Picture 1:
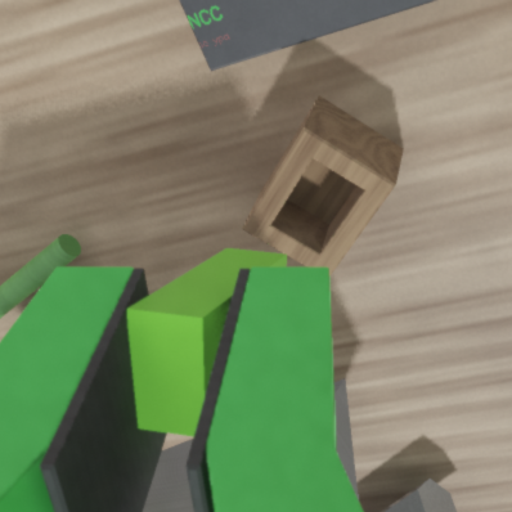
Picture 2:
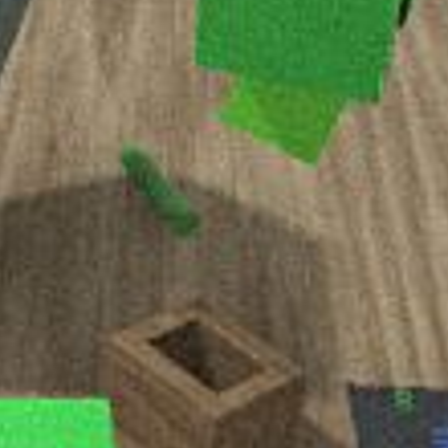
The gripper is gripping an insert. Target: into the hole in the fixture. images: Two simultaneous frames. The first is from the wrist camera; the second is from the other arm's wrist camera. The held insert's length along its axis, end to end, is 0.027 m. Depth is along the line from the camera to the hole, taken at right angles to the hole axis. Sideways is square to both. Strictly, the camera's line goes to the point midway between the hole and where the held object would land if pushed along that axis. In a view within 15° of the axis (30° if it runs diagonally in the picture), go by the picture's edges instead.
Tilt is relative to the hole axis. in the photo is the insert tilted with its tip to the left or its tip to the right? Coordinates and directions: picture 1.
right
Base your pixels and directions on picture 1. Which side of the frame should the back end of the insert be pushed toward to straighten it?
Right
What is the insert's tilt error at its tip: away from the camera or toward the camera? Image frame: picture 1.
The tip is off by 13° away from the camera.
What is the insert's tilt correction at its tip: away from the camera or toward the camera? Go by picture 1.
The tip needs 13° toward the camera.
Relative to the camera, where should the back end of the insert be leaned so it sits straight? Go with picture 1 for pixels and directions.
Away from the camera
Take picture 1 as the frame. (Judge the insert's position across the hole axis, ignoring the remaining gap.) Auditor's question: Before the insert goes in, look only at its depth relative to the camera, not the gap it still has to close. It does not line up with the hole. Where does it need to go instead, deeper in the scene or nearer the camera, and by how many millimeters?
Deeper in the scene, 4 mm
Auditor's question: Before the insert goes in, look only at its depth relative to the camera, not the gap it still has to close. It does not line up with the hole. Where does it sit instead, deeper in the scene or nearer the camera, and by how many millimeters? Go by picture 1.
Nearer the camera, 4 mm
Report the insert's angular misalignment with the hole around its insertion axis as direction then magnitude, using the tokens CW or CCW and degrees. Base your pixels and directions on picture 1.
CCW 32
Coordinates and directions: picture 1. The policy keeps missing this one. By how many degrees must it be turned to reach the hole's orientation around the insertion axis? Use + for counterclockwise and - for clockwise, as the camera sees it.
-32°
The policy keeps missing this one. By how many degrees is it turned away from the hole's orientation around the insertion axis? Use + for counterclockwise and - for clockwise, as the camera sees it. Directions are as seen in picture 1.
32°
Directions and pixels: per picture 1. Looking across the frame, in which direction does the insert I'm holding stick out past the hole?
To the left.
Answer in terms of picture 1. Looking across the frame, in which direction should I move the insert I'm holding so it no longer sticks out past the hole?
To the right.
